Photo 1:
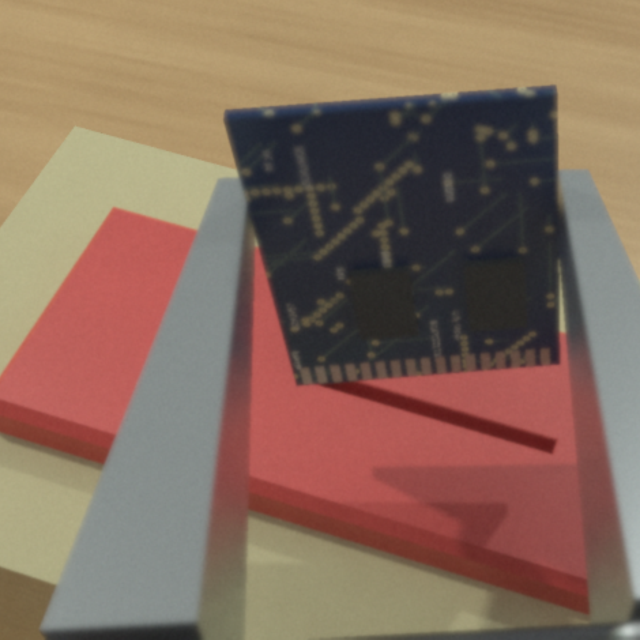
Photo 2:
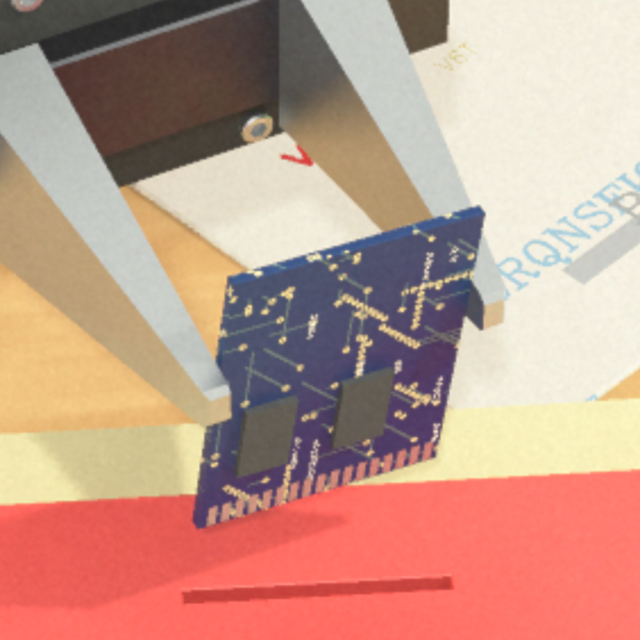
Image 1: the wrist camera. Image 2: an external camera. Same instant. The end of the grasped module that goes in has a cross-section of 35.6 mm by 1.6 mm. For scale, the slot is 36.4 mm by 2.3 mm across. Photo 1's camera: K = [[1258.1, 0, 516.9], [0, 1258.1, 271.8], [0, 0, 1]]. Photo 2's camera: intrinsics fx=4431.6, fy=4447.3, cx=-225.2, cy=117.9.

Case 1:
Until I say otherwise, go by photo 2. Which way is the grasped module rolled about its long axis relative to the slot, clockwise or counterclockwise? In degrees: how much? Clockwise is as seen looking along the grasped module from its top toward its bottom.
21° counterclockwise
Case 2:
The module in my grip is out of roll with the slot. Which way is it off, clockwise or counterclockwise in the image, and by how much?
Counterclockwise, by 21°.
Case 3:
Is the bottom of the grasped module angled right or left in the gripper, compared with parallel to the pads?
left
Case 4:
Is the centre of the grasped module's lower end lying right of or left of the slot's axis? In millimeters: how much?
0.4 mm left
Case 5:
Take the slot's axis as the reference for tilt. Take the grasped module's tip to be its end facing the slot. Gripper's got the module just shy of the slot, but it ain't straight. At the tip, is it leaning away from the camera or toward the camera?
Away
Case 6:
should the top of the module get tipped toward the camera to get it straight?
no
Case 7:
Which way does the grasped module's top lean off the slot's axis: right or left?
right
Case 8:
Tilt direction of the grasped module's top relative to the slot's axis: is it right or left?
right
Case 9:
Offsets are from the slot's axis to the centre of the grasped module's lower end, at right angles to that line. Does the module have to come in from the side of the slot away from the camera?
Yes
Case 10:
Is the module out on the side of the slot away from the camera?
Yes
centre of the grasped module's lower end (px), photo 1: [428, 371]
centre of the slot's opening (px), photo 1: [436, 411]
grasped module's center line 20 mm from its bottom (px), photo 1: [415, 273]
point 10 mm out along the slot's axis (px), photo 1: [436, 375]
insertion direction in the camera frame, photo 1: [-0.05, 0.61, 0.79]
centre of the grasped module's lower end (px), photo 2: [314, 490]
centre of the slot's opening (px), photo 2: [316, 589]
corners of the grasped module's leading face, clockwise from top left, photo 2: [191, 521], [430, 450], [435, 458], [197, 530]
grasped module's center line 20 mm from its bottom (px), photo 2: [332, 390]
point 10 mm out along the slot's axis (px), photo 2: [317, 539]
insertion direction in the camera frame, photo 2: [0.07, 0.73, 0.68]
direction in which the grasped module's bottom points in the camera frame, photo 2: [-0.03, 0.70, 0.71]
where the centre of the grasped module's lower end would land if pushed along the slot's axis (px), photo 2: [313, 569]
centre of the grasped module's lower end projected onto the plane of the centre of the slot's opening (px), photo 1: [428, 431]
